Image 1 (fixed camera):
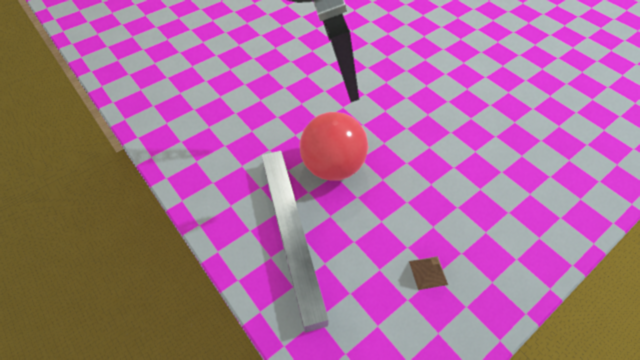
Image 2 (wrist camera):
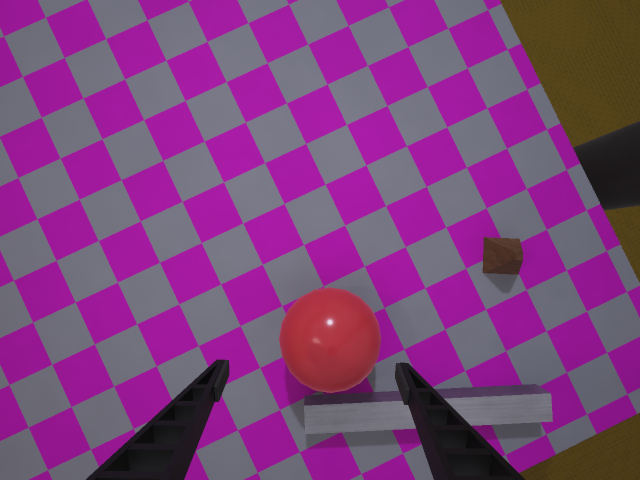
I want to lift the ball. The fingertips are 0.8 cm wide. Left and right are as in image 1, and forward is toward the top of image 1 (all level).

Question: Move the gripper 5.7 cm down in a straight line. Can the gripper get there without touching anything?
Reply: Yes.
